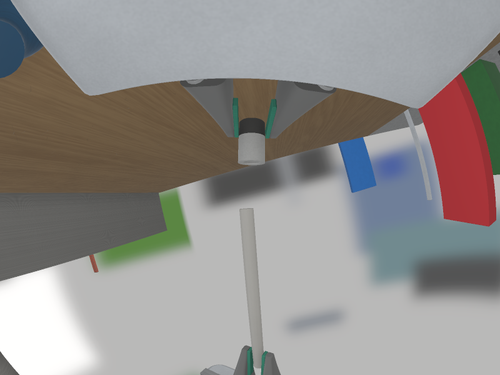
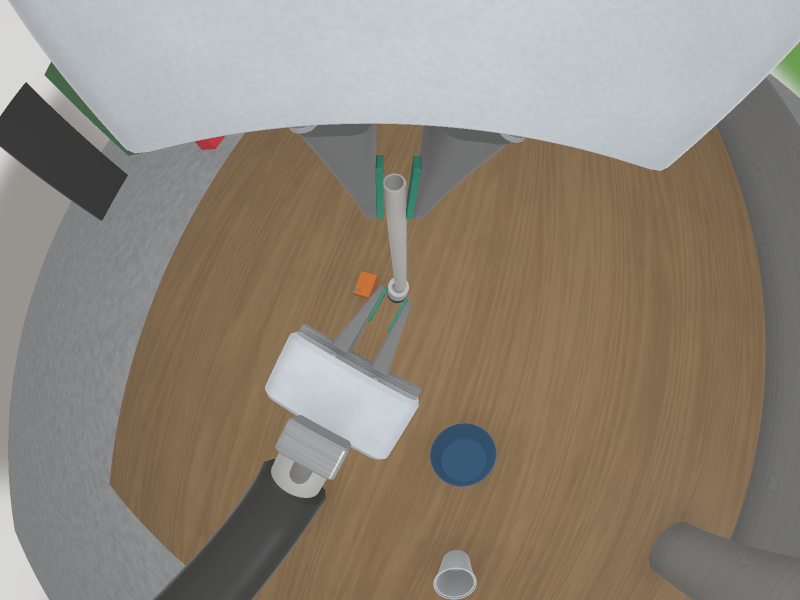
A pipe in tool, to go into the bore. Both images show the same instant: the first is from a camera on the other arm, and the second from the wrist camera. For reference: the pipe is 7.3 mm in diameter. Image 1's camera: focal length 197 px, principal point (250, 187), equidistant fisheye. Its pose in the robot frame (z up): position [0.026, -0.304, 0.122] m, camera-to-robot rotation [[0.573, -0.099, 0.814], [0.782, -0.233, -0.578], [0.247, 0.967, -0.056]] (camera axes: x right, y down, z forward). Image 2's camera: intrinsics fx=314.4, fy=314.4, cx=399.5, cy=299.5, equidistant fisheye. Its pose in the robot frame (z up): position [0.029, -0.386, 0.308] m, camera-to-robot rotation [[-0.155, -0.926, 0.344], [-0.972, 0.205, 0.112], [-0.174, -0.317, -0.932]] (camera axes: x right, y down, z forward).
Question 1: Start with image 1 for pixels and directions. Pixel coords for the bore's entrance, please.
(251, 162)
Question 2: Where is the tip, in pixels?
(246, 208)
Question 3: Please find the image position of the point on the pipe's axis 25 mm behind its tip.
(249, 255)
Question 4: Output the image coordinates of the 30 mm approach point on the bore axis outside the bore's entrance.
(250, 217)
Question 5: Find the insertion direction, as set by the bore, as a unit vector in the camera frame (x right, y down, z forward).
[0.02, -1.00, 0.07]
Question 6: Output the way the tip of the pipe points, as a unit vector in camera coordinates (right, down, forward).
[-0.07, -1.00, 0.06]
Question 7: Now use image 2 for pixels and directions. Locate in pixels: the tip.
(400, 285)
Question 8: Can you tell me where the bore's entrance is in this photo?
(398, 286)
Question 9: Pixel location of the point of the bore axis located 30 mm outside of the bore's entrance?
(401, 275)
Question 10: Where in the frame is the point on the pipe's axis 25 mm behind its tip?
(399, 272)
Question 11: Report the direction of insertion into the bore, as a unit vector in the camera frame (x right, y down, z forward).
[-0.06, 0.20, 0.98]
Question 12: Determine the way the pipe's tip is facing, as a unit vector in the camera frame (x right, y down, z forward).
[0.02, 0.24, 0.97]
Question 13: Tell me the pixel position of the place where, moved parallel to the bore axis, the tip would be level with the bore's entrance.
(398, 293)
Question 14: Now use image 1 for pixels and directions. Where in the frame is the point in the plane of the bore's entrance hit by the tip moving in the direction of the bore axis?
(247, 161)
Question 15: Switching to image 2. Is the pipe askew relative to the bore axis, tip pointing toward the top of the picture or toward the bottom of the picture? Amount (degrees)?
Down, 3°
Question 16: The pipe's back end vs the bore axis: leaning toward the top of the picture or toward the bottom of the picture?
Up
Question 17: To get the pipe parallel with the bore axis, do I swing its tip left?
Yes
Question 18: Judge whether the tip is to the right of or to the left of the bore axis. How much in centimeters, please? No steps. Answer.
0.00 cm
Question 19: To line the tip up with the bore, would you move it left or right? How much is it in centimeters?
0.00 cm
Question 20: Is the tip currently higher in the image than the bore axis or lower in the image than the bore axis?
Lower
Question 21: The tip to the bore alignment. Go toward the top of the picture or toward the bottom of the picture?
Up
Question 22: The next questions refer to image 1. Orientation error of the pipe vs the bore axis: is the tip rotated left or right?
Left
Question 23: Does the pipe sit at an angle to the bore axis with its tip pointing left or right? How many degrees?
Left, 5°
